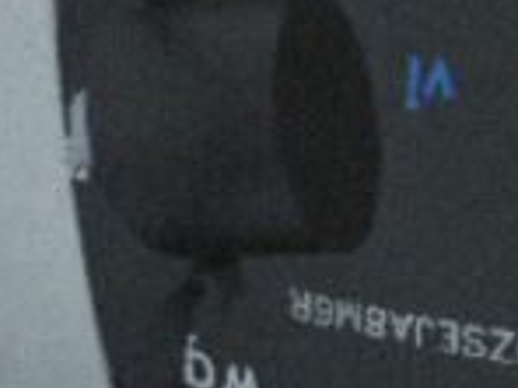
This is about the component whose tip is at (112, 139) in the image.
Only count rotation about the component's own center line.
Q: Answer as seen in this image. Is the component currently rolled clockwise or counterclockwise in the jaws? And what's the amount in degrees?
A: Clockwise, 17 deg
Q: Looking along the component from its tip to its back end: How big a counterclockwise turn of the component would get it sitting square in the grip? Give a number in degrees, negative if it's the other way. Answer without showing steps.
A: -17
